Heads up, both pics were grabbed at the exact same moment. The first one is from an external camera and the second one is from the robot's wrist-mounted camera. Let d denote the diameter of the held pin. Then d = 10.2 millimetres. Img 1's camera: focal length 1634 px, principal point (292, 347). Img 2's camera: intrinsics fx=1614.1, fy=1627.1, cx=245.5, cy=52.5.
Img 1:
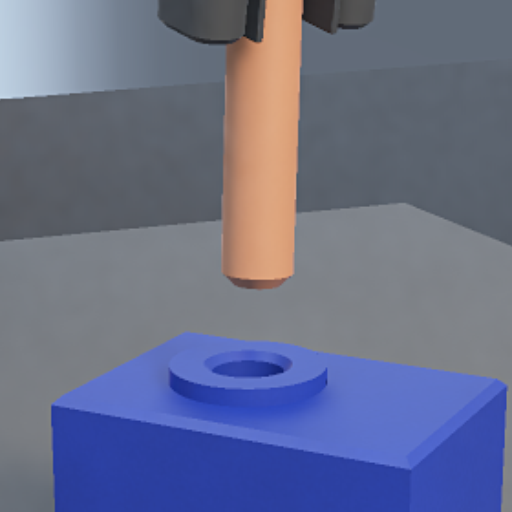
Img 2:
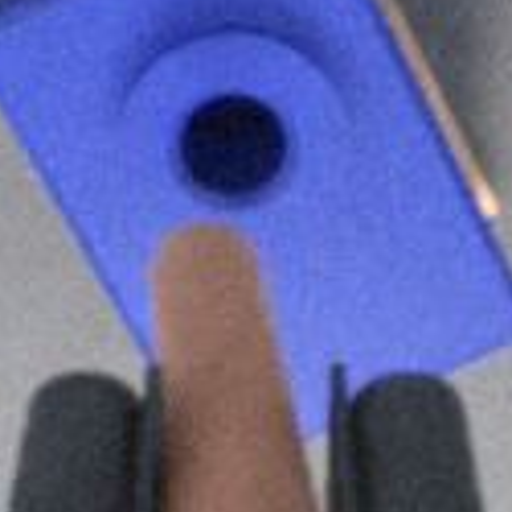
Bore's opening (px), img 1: (248, 363)
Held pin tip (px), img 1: (256, 284)
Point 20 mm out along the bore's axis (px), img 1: (248, 231)
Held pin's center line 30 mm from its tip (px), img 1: (262, 69)
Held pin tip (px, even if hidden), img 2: (203, 266)
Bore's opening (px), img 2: (233, 148)
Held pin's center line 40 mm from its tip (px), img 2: (235, 482)
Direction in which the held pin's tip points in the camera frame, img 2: [-0.08, -0.24, 0.97]
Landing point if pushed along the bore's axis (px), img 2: (202, 211)
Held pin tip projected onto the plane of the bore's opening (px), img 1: (256, 379)
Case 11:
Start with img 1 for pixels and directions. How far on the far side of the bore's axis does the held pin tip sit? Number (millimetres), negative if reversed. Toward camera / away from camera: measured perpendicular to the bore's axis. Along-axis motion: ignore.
-7.2
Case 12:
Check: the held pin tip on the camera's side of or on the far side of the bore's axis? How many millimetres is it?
Camera's side, 7.2 mm
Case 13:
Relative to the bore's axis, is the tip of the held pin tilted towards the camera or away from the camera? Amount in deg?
Towards, 3 degrees
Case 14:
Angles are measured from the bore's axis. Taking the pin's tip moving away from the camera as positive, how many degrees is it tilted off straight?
-3°
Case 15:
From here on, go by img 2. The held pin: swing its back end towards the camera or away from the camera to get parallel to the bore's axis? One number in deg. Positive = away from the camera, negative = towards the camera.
1
